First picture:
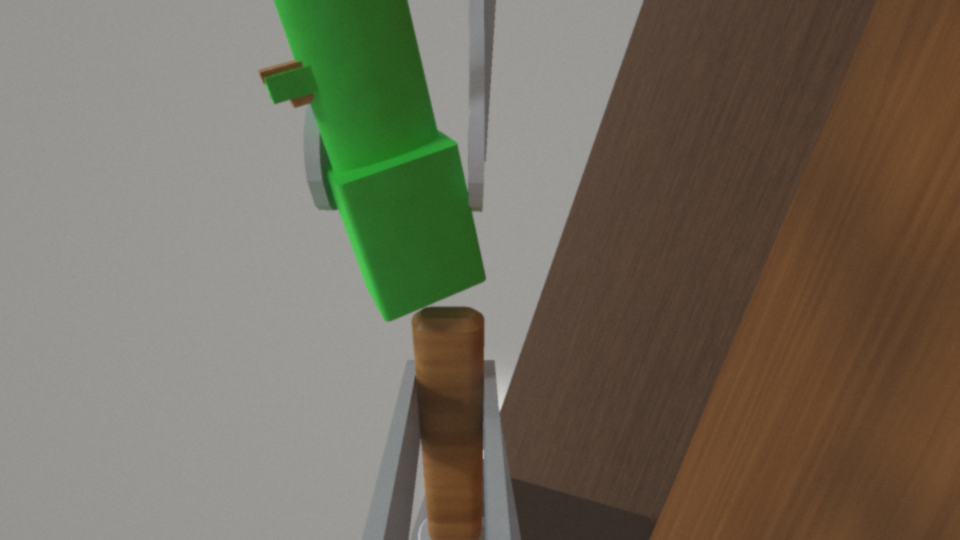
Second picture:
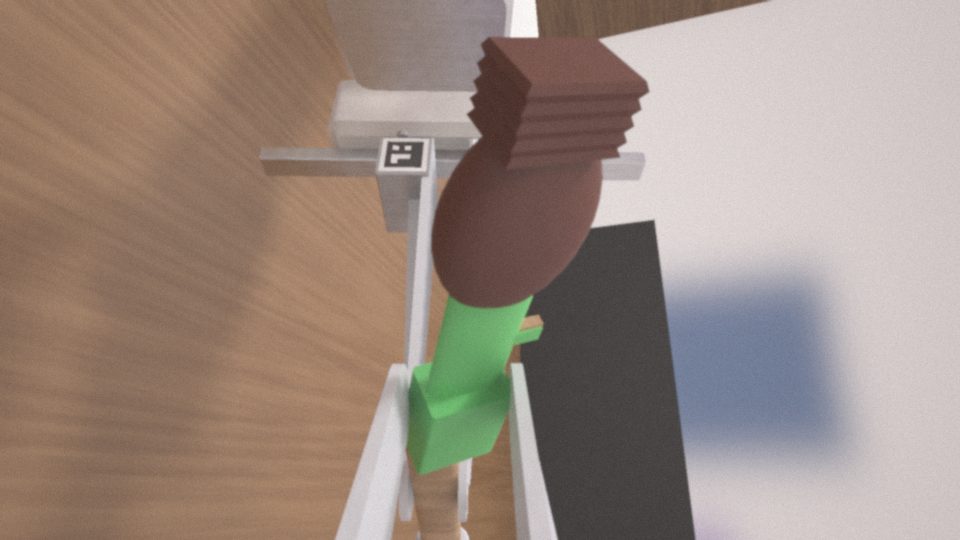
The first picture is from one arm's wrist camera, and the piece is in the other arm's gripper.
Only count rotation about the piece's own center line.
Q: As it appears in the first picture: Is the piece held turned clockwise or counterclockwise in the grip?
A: counterclockwise
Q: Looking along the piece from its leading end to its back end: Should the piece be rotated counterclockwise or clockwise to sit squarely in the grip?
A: counterclockwise
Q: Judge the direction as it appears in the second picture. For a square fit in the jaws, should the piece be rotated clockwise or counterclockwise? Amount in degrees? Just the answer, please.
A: 24.1° clockwise
